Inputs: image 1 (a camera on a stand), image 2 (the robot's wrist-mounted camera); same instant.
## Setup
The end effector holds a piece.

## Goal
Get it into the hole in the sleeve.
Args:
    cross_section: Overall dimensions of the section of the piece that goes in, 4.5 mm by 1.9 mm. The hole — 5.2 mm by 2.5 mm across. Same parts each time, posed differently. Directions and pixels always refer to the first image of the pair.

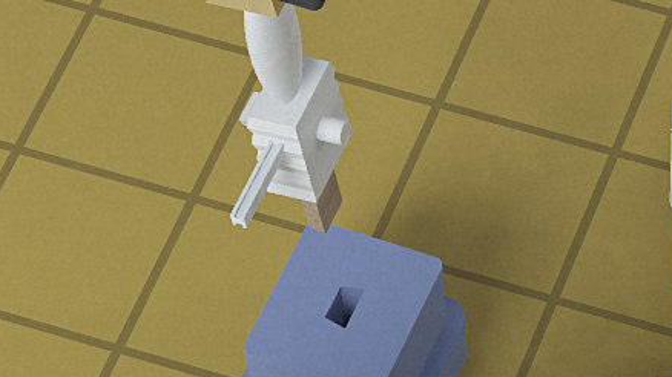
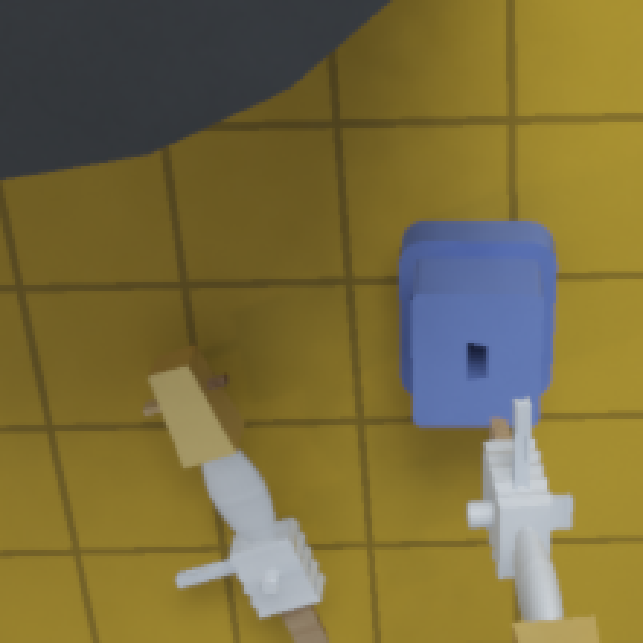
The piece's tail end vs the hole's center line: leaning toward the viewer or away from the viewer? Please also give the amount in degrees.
Away, 3°
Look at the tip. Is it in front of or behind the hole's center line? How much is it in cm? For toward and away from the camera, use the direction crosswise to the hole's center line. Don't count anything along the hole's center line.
Behind, 0.3 cm
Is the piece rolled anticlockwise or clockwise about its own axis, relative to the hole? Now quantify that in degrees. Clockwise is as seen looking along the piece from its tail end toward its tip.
Anticlockwise, 1°

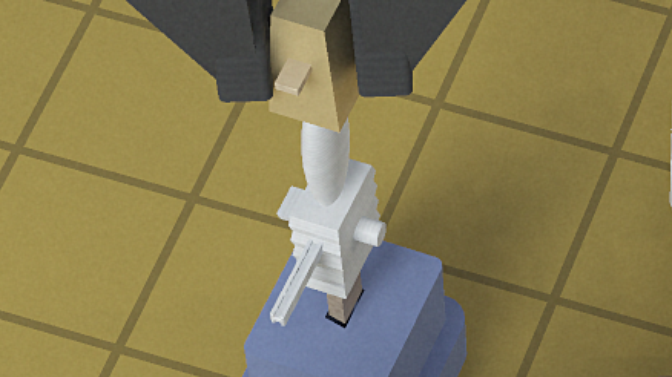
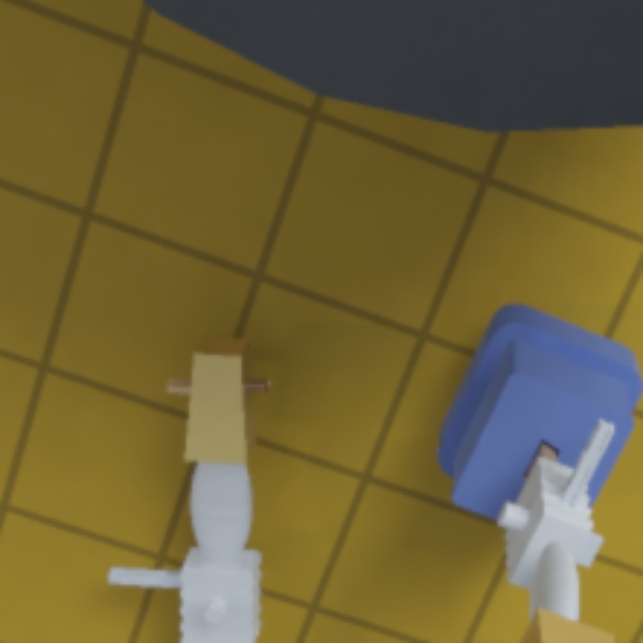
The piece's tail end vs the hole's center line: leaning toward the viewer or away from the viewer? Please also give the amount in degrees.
0°
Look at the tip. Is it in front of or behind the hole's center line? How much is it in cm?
0.0 cm
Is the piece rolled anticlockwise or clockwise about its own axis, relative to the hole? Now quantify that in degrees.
0°

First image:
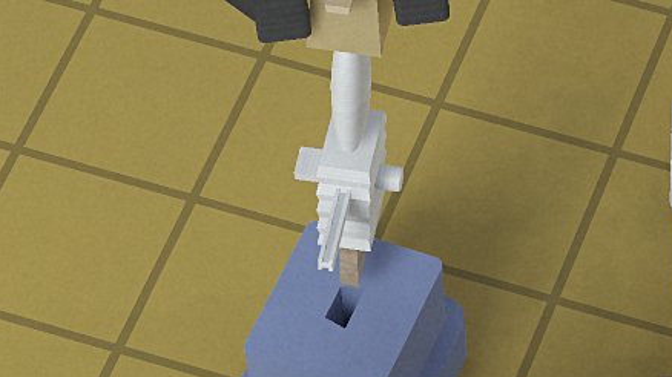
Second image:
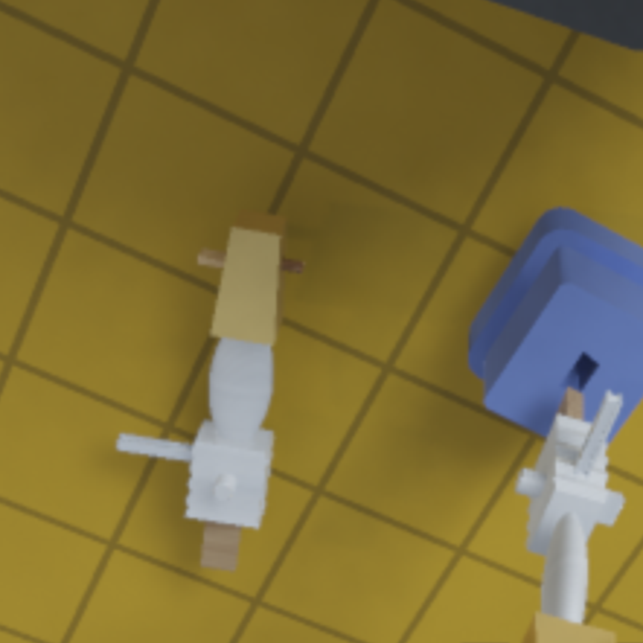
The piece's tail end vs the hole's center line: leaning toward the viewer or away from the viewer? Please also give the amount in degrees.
Away, 6°
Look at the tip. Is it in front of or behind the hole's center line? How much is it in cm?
Behind, 0.2 cm
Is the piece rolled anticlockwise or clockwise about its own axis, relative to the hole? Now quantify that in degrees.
Anticlockwise, 13°

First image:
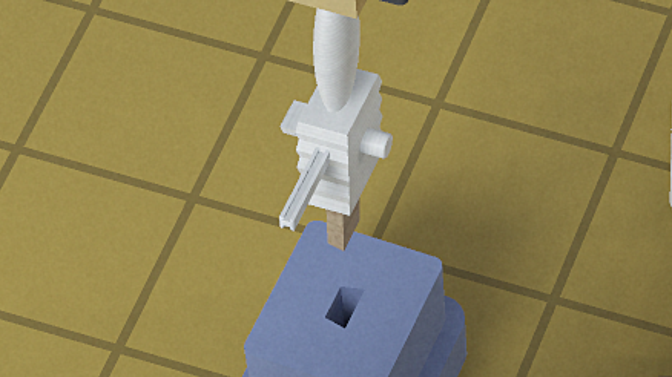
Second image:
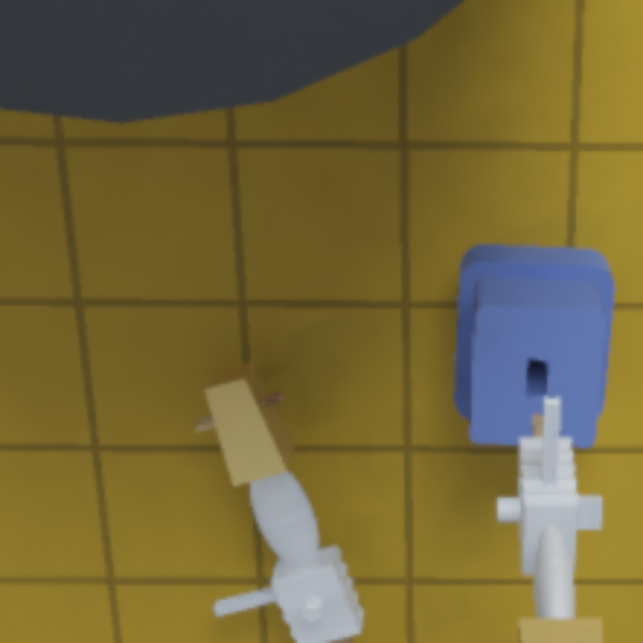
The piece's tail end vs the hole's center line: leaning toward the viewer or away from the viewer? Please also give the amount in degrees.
Away, 5°
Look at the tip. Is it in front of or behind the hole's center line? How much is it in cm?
Behind, 0.1 cm
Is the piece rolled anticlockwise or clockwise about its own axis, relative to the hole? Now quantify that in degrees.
Anticlockwise, 2°
